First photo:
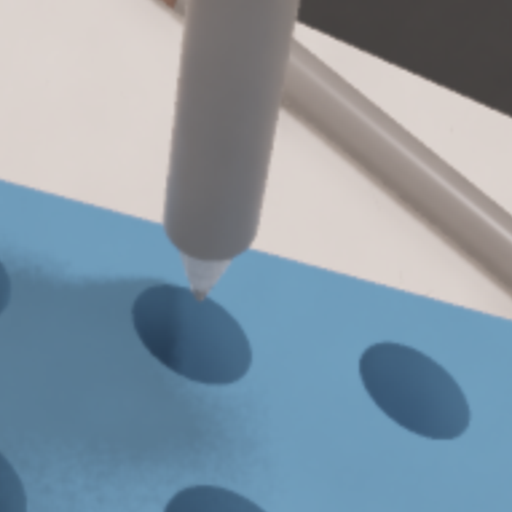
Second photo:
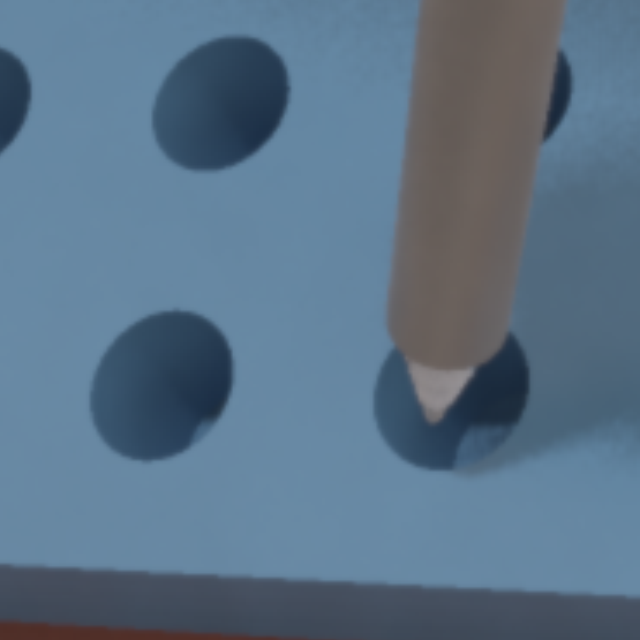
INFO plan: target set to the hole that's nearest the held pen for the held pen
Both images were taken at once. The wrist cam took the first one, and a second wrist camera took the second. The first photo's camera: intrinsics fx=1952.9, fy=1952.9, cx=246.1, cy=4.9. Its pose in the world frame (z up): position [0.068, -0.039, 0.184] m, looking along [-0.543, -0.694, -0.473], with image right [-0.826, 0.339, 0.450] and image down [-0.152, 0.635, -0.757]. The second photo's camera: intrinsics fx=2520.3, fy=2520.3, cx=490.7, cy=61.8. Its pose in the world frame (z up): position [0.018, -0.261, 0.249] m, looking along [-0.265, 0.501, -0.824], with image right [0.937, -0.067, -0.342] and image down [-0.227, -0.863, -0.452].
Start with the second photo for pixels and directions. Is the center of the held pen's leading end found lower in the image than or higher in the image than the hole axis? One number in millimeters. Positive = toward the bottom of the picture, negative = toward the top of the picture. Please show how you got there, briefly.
Leading end at [432, 418], hole at [450, 390]
Gap along the axis ≈ 2.5 mm
Pushed straight in, it lands at [442, 427]
Its miss has a component of 36.1 px toward the bottom of the picture
Scale that way ≈ 10.43 px/mm
Offset = 36.1 / 10.43 = 3.5 mm
Answer: 3.5
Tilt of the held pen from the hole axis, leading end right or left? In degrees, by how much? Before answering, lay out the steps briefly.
Leading end at [432, 418]
50 mm back along its center line: [484, 61]
If it were straight, that would be at [185, 188]
The difference has a component of 268.5 px right
At about 12.7 px/mm, that's 268.5 / 12.7 = 21.1 mm
Its back end leans asin(21.1 / 50) = 25° that way, so its leading end points left
Answer: 25° left
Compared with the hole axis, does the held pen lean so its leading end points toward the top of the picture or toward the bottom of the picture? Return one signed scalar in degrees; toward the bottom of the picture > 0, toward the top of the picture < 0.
11
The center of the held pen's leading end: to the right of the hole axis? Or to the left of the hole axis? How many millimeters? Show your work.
Leading end at [432, 418], hole at [450, 390]
Gap along the axis ≈ 2.5 mm
Pushed straight in, it lands at [442, 427]
Its miss has a component of 7.7 px left
Scale that way ≈ 10.42 px/mm
Offset = 7.7 / 10.42 = 0.7 mm
Answer: 0.7 mm left
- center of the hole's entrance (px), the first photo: [192, 333]
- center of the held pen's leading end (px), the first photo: [199, 297]
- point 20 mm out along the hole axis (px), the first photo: [272, 209]
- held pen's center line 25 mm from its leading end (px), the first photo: [217, 172]
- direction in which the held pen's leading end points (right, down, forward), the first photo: [-0.09, 0.64, 0.77]
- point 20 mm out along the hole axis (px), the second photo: [366, 308]
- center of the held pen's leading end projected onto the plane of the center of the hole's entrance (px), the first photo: [190, 312]
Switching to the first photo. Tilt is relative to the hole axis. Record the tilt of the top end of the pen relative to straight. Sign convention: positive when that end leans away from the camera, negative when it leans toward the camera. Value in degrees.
-25°
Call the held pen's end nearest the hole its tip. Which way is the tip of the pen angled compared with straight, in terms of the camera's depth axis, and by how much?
Away from the camera, 25°
